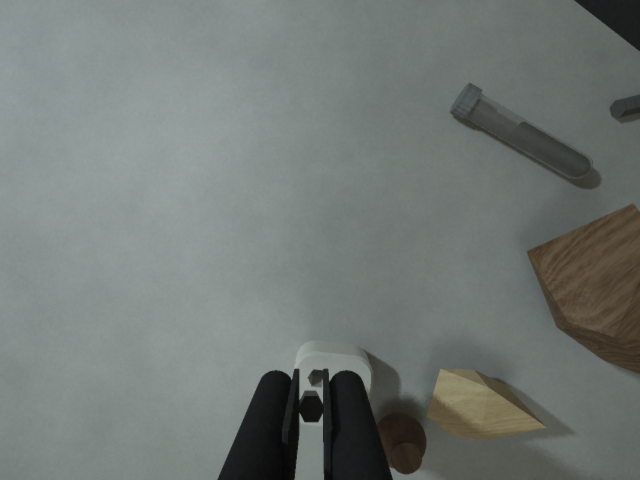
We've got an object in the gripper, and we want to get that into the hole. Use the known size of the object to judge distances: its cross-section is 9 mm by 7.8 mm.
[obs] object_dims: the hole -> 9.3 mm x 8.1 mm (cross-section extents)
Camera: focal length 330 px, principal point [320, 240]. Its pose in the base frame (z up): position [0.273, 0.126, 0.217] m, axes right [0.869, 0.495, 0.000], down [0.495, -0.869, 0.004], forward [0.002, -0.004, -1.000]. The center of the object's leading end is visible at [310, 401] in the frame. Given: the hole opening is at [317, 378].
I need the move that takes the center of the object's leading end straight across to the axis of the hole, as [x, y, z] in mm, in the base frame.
[2.5, 1.2, 0.0]
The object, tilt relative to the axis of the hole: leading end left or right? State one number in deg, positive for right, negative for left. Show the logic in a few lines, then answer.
Leading end at [310, 401]
20 mm back along its center line: [311, 407]
If it were straight, that would be at [308, 429]
The difference has a component of 1.6 px right
At about 2.91 px/mm, that's 1.6 / 2.91 = 0.5 mm
Its back end leans asin(0.5 / 20) = 1° that way, so its leading end points left
=> -1
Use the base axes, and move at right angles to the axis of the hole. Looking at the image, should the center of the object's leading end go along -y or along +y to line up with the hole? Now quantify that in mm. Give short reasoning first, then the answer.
Move right ≈ 2.8 mm, along [0.89, 0.46, 0.00]
Move farther from the camera ≈ 0.1 mm, along [0.46, -0.89, 0.00]
y: 2.8 × 0.46 + 0.1 × -0.89 = 1.2 mm
=> 1.2 mm +y
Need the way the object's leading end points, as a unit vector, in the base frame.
[0.14, -0.33, -0.93]
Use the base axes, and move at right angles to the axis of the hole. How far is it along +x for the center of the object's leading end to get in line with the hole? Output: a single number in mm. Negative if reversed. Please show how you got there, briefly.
Move right ≈ 2.8 mm, along [0.89, 0.46, 0.00]
Move farther from the camera ≈ 0.1 mm, along [0.46, -0.89, 0.00]
x: 2.8 × 0.89 + 0.1 × 0.46 = 2.5 mm
=> 2.5
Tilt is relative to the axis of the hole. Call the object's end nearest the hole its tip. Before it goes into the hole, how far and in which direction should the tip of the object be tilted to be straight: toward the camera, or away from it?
21° toward the camera
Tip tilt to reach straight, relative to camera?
21° toward the camera.
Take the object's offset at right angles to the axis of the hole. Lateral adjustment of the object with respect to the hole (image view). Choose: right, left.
Right
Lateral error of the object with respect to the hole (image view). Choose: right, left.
Left
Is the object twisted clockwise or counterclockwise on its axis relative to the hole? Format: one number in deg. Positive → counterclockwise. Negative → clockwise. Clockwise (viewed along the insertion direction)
6
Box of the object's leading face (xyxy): [299, 390, 320, 412]
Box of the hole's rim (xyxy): [308, 369, 327, 387]
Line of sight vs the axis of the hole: 23°
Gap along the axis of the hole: 21.8 mm
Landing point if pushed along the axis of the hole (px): [311, 378]
